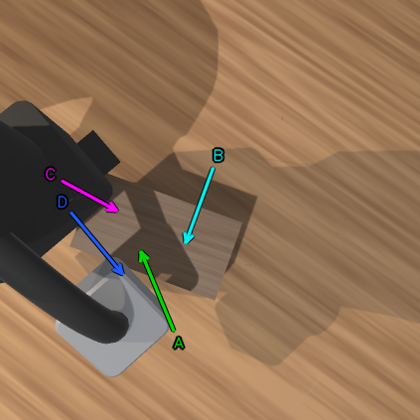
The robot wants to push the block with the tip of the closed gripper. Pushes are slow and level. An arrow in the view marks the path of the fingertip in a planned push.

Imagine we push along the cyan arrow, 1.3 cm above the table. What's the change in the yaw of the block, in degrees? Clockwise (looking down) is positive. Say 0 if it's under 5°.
39
